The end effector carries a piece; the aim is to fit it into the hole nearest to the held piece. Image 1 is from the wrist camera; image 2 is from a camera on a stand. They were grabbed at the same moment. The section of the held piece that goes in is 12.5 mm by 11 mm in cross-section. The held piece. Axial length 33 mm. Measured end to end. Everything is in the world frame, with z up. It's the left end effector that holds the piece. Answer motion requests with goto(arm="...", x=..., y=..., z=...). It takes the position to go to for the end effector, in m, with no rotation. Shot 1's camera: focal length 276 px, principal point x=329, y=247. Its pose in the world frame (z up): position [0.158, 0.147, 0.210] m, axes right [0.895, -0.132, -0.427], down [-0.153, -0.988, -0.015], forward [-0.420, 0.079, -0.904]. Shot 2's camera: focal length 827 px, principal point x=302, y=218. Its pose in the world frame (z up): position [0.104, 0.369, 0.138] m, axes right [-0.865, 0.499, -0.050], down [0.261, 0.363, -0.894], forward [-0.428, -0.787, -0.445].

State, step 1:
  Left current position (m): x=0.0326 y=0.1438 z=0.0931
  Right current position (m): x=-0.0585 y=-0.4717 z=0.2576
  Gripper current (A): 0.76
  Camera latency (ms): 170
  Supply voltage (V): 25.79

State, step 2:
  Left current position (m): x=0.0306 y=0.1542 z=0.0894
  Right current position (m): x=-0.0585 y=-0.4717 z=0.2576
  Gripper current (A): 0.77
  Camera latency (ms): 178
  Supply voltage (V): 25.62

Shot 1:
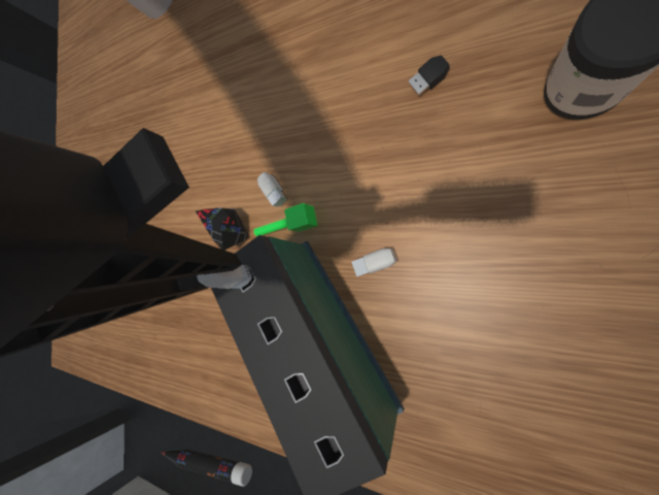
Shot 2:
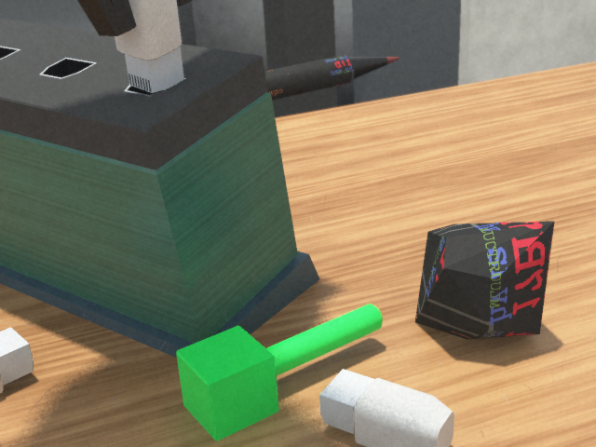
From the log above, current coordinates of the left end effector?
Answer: x=0.0306 y=0.1542 z=0.0894
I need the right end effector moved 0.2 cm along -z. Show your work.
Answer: Now at x=-0.0585 y=-0.4717 z=0.2576
Move by x=0.0000 y=0.0000 z=-0.0020
x: -0.0585 + 0.0000 = -0.0585
y: -0.4717 + 0.0000 = -0.4717
z: 0.2576 - 0.0020 = 0.2556
So: goto(arm="right", x=-0.0585, y=-0.4717, z=0.2556)
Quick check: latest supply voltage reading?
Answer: 25.62 V
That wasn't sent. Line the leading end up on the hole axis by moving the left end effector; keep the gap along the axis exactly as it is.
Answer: goto(arm="left", x=0.0311, y=0.1529, z=0.0894)
